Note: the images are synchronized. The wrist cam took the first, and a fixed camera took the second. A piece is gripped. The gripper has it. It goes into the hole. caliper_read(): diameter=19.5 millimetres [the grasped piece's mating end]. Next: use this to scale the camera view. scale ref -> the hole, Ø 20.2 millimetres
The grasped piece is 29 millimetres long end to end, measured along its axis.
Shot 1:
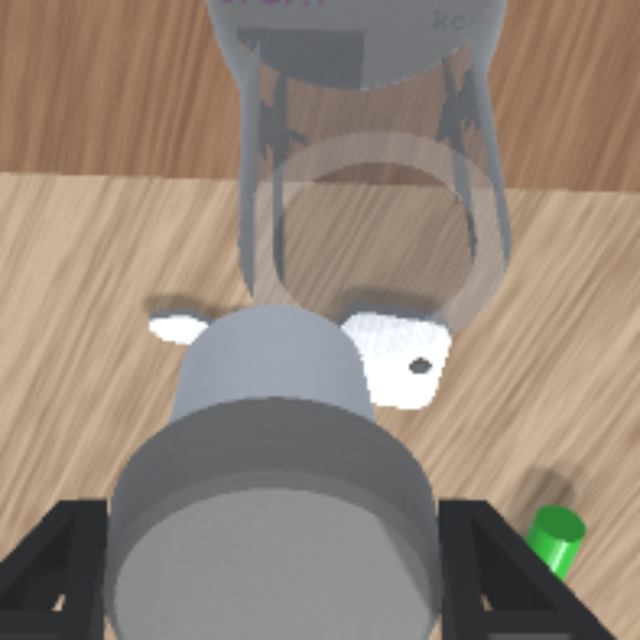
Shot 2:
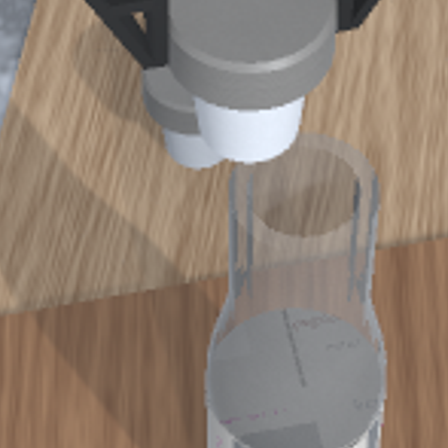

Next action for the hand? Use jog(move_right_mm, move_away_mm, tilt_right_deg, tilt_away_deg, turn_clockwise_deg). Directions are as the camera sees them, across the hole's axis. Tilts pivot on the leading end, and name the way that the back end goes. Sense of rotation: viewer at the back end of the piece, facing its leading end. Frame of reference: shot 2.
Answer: jog(9.8, 2.4, 0, 0, 0)
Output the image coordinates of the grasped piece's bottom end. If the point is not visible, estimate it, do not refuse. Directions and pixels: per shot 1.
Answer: (272, 379)
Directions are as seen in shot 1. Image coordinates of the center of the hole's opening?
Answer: (374, 249)
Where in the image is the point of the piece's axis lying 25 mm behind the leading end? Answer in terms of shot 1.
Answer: (272, 573)
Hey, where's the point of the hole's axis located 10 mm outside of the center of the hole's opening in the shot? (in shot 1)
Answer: (378, 309)
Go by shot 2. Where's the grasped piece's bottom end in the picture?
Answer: (248, 122)
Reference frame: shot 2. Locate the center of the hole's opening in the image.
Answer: (303, 191)
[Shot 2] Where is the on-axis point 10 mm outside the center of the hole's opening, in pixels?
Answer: (305, 154)
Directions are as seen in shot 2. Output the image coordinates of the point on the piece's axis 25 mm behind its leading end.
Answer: (249, 17)
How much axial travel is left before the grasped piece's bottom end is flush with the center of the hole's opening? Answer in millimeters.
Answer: 21.0 mm
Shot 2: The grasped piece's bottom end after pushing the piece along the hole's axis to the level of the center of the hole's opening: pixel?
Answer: (248, 201)
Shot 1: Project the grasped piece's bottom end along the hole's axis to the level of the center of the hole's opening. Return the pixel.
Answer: (272, 246)
